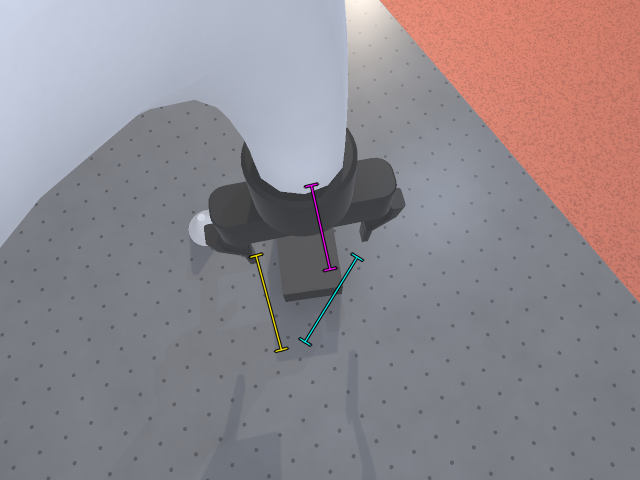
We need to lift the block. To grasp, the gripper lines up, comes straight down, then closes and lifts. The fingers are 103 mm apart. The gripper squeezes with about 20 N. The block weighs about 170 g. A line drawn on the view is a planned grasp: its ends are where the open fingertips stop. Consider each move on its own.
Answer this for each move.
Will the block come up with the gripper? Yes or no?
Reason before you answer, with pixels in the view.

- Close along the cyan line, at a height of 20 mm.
Open fingertips: (305, 341) and (357, 257)
Way in: clear.
The fingers overlap it by 14 mm from their tips.
They meet a corner or a slope.
That's too steep for friction to hold.
Answer: No

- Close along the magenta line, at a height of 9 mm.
Open fingertips: (311, 185) and (330, 269)
Way in: a finger hits the block at (336, 263).
Answer: No
